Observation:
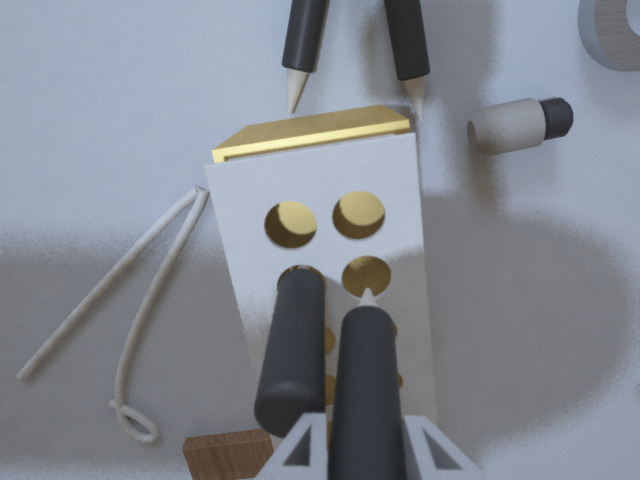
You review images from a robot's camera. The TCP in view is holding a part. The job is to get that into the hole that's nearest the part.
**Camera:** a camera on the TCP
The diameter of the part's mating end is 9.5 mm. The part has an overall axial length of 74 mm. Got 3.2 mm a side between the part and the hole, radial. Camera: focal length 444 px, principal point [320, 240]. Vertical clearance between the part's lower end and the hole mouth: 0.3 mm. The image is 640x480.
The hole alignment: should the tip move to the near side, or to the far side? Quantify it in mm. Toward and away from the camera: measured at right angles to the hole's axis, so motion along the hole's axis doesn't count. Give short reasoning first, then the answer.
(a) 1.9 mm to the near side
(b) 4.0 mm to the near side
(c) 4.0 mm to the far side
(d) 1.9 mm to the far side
Tip at [367, 290], hole at [366, 278]
Gap along the axis ≈ 0.3 mm
Pushed straight in, it lands at [367, 290]
Its miss has a component of 11.3 px to the far side
Scale that way ≈ 2.85 px/mm
Offset = 11.3 / 2.85 = 4.0 mm
Final answer: b

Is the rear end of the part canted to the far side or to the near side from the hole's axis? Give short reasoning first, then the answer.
If it were straight, the part would be seen about 28° from end-on
It's seen about 30° from end-on
Its rear end leans 30 - 28 = 2° to the far side, so its tip points to the near side
Final answer: far side

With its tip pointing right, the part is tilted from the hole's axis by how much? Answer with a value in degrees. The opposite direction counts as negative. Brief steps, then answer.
Tip at [367, 290]
50 mm back along its center line: [366, 410]
If it were straight, that would be at [390, 400]
The difference has a component of 25.3 px left
At about 4.74 px/mm, that's 25.3 / 4.74 = 5.3 mm
Its rear end leans asin(5.3 / 50) = 6° that way, so its tip points right
Final answer: +6
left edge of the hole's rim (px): [342, 283]
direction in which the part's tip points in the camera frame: [0.10, -0.41, 0.91]
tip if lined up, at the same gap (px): [366, 279]
